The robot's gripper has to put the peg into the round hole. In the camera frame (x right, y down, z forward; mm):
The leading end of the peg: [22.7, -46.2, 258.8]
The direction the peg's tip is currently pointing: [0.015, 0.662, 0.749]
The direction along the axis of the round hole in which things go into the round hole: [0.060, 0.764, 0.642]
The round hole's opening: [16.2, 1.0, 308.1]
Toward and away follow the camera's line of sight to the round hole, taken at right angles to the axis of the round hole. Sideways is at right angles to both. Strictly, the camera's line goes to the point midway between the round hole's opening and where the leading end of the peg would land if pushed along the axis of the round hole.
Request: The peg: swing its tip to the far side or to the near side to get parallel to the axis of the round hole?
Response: Near side
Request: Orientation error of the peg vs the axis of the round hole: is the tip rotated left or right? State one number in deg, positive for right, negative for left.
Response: -3
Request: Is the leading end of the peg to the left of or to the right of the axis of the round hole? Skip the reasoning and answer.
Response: Right
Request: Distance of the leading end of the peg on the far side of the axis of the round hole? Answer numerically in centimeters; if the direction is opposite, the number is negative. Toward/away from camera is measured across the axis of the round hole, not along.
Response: -0.70
